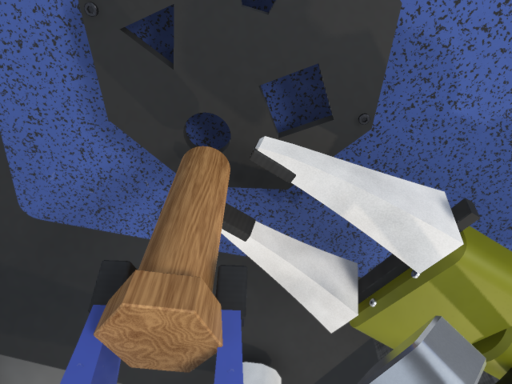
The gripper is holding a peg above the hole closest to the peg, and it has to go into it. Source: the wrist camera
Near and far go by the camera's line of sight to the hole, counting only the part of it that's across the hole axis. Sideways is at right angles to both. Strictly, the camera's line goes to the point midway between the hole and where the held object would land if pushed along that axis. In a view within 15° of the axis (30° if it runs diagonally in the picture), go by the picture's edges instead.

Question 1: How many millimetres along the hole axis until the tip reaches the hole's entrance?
25.9 mm

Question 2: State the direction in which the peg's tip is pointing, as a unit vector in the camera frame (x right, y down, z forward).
[0.01, -0.58, 0.82]

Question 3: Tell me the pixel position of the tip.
(205, 168)

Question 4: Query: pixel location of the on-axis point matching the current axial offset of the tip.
(199, 156)

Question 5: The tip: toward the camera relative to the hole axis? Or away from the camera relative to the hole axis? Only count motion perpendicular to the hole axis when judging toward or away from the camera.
Away

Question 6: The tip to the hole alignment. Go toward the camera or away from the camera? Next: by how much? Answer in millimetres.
Toward, 6.1 mm

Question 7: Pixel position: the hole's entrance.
(207, 135)

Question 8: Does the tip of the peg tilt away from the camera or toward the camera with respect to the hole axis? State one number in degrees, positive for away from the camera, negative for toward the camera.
0.7

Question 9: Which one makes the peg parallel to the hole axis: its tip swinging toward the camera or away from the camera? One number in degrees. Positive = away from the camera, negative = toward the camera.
-0.7

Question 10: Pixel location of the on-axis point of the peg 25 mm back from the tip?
(198, 194)

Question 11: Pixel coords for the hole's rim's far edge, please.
(201, 154)

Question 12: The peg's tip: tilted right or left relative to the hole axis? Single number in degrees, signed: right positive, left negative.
-1.0

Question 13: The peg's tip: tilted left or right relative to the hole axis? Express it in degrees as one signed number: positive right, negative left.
-1.0

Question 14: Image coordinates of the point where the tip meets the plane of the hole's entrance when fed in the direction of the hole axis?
(212, 146)

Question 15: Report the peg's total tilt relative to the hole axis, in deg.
1.2 deg
